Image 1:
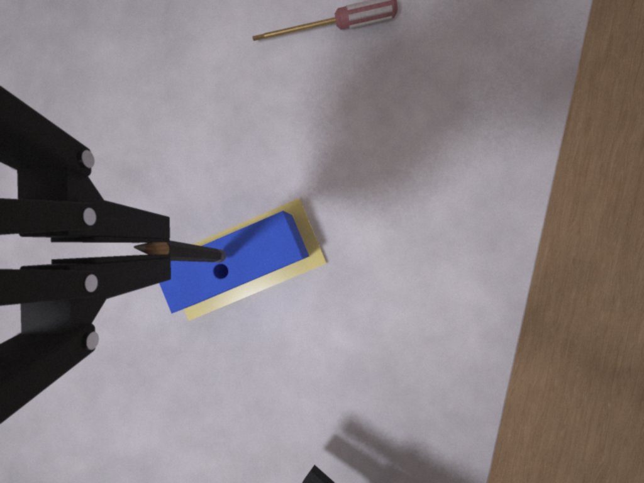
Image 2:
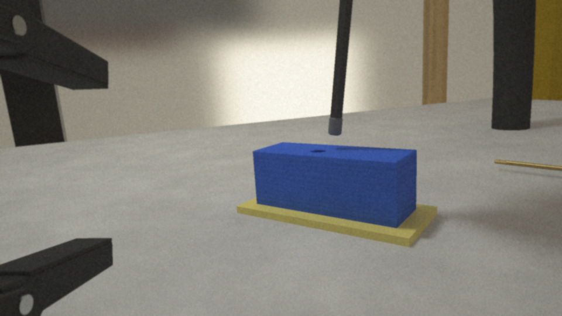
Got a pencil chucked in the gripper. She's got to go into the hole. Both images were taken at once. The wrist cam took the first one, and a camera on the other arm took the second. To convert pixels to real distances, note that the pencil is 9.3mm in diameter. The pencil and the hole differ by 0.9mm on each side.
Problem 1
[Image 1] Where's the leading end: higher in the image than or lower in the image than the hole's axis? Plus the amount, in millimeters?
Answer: Higher, 11 mm
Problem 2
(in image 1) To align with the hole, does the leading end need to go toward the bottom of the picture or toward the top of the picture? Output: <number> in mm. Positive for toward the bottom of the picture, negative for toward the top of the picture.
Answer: +11
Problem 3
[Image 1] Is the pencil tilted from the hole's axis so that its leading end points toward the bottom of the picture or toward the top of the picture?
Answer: Down
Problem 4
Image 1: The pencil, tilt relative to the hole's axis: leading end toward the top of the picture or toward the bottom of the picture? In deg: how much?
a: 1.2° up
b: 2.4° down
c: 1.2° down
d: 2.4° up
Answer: b
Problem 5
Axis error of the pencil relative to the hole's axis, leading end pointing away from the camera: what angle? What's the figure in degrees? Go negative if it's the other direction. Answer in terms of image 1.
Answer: +6.9
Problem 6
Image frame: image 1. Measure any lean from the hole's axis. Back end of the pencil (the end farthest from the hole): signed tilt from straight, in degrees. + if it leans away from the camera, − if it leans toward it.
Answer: -6.9°
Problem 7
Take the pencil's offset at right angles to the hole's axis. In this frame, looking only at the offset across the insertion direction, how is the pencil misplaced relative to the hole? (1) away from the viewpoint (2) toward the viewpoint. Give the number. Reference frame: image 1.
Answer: 2
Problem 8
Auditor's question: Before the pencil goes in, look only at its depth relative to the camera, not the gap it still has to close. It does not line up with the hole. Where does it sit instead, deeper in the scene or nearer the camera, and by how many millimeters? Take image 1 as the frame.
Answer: Nearer the camera, 5 mm
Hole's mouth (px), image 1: [220, 271]
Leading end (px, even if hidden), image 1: [219, 255]
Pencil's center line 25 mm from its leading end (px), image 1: [209, 254]
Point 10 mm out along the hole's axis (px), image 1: [215, 272]
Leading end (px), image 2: [334, 134]
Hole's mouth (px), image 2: [318, 150]
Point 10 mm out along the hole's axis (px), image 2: [318, 136]
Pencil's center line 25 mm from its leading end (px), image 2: [337, 98]
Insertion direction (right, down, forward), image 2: [0.06, 0.98, 0.21]
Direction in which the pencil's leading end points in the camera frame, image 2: [-0.05, 0.96, 0.28]
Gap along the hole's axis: 10 mm
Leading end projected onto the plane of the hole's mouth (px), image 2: [335, 148]
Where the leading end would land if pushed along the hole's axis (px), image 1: [224, 255]
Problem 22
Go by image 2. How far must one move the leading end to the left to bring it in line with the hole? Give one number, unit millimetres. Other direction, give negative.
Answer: +11
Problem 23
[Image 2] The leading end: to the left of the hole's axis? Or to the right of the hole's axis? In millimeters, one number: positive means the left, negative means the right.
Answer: -11
